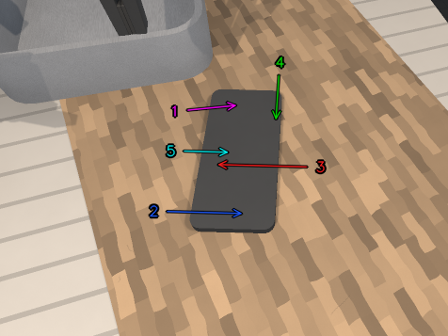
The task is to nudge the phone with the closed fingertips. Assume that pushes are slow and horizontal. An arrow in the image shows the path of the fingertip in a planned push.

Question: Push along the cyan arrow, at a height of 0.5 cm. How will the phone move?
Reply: It slides along with almost no turn.
